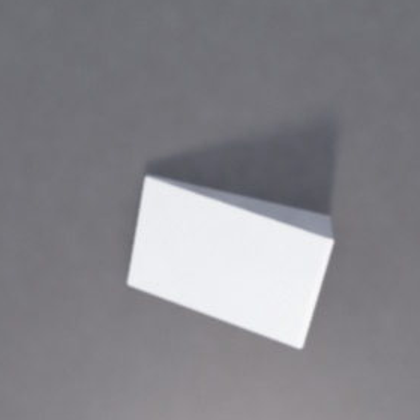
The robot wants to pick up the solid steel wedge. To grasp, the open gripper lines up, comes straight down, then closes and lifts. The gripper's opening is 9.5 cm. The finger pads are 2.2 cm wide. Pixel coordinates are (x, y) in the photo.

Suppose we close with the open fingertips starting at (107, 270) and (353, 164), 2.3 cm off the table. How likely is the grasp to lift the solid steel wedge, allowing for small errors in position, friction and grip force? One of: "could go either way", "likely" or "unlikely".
unlikely
